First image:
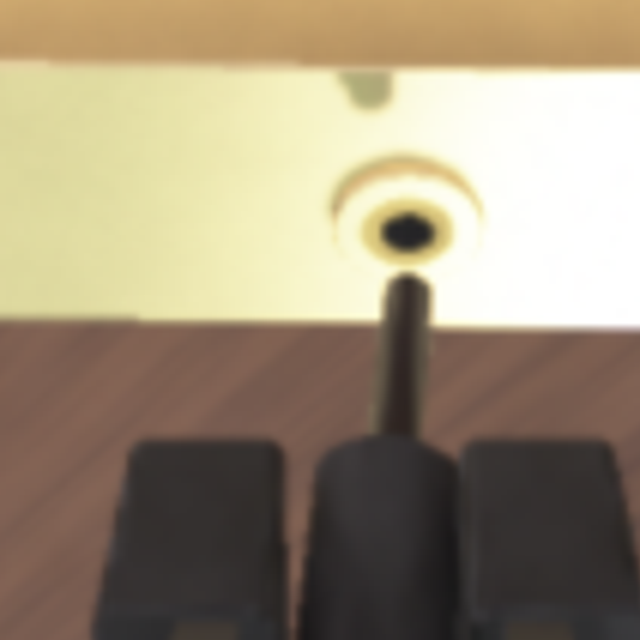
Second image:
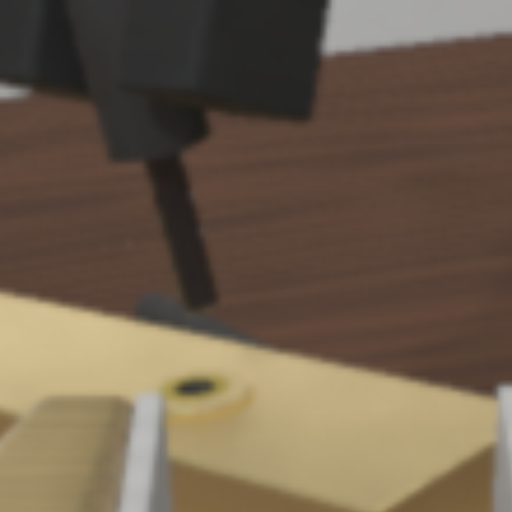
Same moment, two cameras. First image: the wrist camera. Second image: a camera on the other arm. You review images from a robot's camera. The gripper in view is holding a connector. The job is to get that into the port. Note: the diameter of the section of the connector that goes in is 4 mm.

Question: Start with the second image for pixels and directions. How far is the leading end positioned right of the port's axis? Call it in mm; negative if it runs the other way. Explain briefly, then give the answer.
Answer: Leading end at [201, 308], port at [194, 387]
Gap along the axis ≈ 8.0 mm
Pushed straight in, it lands at [209, 380]
Its miss has a component of 16.2 px right
Scale that way ≈ 9.56 px/mm
Offset = 16.2 / 9.56 = 1.7 mm
Answer: 1.7
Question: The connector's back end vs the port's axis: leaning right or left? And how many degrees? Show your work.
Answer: Leading end at [201, 308]
30 mm back along its center line: [130, 31]
If it were straight, that would be at [169, 23]
The difference has a component of 39.5 px left
At about 10.14 px/mm, that's 39.5 / 10.14 = 3.9 mm
Its back end leans asin(3.9 / 30) = 7° that way, so its leading end points right
Answer: left, 7°
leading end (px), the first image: [409, 282]
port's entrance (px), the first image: [408, 232]
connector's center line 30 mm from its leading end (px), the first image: [375, 627]
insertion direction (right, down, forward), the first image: [0.00, -0.71, 0.71]
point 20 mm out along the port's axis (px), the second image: [172, 203]
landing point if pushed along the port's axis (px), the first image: [408, 210]
